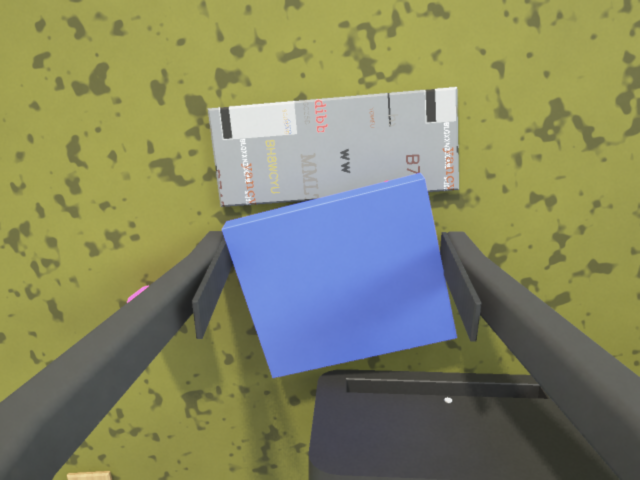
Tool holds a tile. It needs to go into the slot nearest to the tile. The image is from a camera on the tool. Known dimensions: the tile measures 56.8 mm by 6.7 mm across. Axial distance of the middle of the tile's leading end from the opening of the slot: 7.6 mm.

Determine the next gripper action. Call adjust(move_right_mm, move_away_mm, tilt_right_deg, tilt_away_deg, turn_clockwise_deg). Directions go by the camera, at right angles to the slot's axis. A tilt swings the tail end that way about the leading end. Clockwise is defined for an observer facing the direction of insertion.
adjust(24.7, -3.7, 14, 7, 2)
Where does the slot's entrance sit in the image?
x=444, y=388
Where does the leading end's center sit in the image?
x=362, y=352
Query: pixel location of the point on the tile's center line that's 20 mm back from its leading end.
x=347, y=295
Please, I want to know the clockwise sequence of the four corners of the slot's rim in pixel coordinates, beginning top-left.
x=346, y=378, x=539, y=384, x=548, y=398, x=346, y=391
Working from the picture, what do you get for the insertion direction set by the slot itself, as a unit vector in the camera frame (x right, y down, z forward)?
[0.00, 0.97, 0.26]
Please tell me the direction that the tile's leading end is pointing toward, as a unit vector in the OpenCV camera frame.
[0.26, 0.91, 0.33]
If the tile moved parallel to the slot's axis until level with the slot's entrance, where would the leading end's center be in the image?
x=362, y=375
